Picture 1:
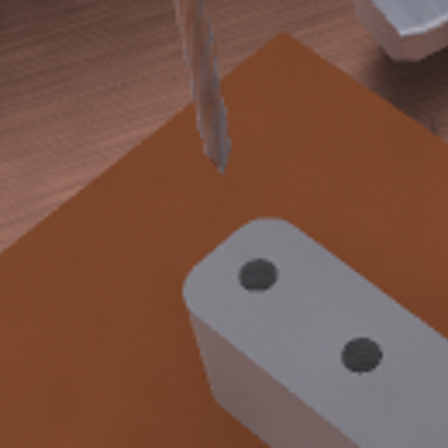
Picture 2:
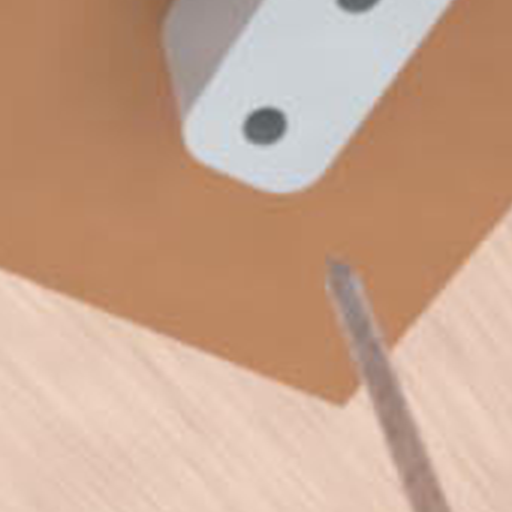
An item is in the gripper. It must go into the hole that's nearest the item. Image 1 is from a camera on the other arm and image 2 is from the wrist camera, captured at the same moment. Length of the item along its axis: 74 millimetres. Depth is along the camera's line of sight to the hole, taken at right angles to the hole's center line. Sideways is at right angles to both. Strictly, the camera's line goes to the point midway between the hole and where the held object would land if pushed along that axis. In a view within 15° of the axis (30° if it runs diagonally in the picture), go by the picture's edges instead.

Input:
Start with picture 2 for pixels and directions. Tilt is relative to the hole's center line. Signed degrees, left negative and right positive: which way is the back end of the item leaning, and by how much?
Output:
+2°

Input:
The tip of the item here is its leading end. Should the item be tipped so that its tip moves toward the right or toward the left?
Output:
Its tip should move toward the right.

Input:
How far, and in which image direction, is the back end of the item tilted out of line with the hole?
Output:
2° to the right

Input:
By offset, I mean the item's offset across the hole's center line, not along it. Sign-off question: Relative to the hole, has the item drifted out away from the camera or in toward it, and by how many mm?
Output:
Out away from the camera, 1.4 mm

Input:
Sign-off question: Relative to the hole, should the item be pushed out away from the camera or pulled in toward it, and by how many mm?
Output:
In toward the camera, 1.4 mm

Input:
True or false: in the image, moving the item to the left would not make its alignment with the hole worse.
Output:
True

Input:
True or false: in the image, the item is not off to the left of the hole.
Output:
True

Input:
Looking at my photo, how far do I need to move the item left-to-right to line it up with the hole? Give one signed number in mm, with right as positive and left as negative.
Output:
-3.1 mm

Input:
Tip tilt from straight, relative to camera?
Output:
2° away from the camera.
